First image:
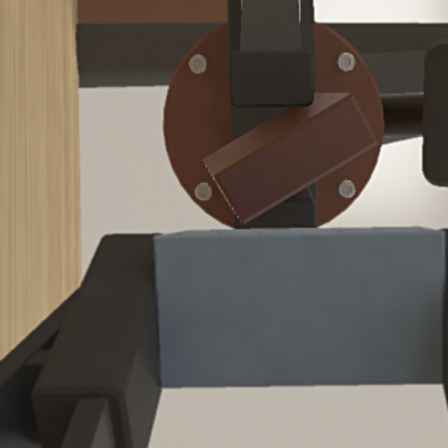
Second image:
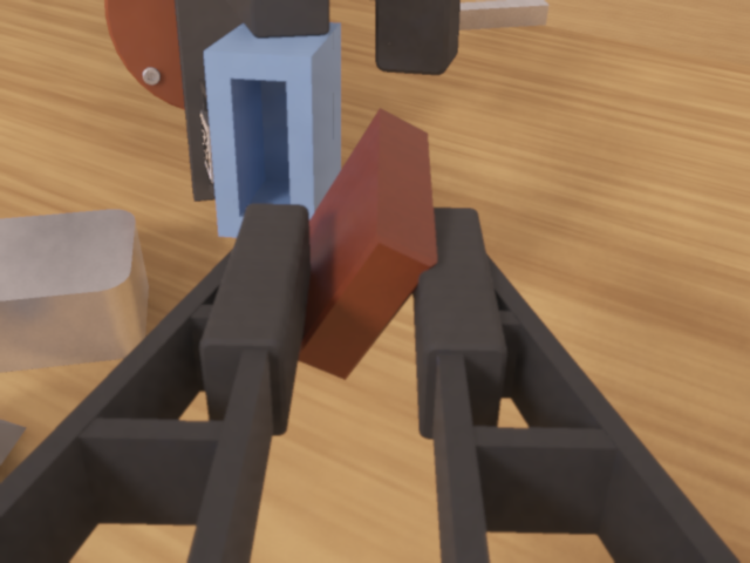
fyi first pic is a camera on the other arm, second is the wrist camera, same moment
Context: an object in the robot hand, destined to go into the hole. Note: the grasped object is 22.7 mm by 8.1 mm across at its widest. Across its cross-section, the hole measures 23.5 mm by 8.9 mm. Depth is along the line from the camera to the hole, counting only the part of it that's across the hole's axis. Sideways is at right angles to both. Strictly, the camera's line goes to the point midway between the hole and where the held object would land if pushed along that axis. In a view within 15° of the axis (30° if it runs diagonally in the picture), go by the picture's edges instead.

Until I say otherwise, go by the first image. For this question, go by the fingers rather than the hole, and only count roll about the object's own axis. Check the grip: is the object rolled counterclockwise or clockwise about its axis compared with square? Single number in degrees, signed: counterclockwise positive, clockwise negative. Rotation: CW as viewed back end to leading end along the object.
-29
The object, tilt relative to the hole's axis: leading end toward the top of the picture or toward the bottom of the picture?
Down
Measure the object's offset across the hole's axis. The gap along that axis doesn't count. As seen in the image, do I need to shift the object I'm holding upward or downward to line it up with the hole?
downward
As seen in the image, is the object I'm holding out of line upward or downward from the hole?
upward
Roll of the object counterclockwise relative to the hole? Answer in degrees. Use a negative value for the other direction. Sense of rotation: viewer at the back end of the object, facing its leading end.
-29
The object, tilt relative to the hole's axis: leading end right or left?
Right
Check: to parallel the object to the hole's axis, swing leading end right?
No
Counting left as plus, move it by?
-1.1 mm
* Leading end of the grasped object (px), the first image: (297, 159)
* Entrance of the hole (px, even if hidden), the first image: (304, 289)
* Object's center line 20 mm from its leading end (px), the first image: (279, 150)
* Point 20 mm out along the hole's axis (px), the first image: (307, 278)
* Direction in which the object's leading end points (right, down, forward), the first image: [0.17, 0.23, -0.96]
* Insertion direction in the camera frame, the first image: [-0.01, 0.11, -0.99]
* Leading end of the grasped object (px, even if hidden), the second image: (366, 176)
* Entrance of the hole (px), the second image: (261, 152)
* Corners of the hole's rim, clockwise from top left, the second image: (230, 78), (286, 81), (291, 220), (239, 216)
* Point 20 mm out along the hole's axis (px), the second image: (224, 200)
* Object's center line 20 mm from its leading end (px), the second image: (362, 254)
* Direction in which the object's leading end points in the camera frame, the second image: [0.02, -0.62, 0.78]
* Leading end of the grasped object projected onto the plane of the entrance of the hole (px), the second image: (371, 164)
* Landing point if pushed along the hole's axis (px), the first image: (296, 157)
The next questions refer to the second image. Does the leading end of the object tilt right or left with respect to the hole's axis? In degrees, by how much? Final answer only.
11 degrees left
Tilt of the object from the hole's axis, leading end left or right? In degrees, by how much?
11 degrees left
